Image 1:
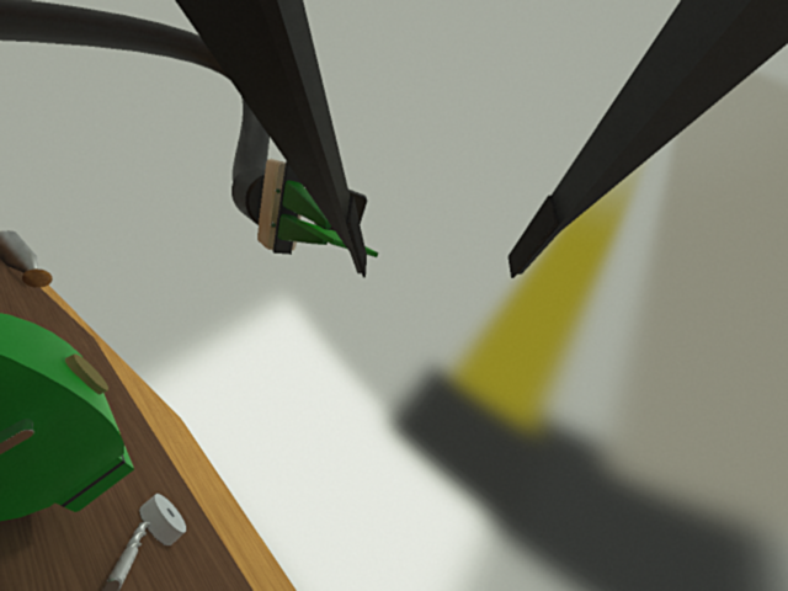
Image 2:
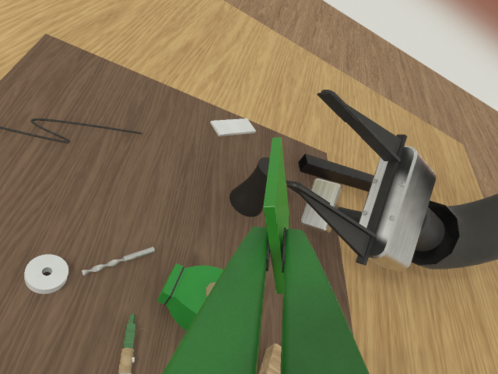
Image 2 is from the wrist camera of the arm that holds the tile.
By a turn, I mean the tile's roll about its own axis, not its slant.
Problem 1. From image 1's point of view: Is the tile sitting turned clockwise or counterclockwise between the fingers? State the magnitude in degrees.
Clockwise, 8.6°
